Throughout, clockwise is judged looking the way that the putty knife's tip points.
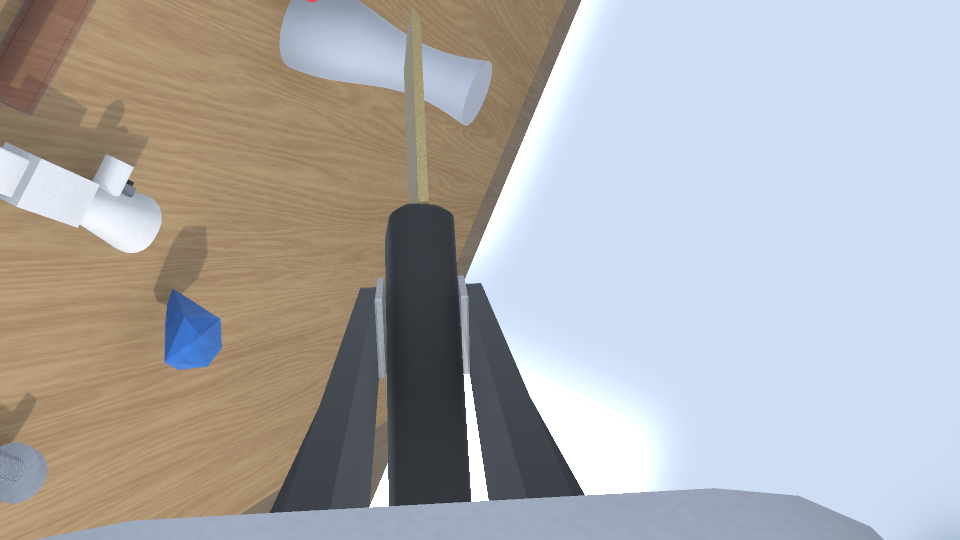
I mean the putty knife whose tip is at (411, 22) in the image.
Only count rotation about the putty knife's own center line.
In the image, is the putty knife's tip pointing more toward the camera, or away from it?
away
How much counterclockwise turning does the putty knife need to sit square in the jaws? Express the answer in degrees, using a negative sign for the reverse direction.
8.7
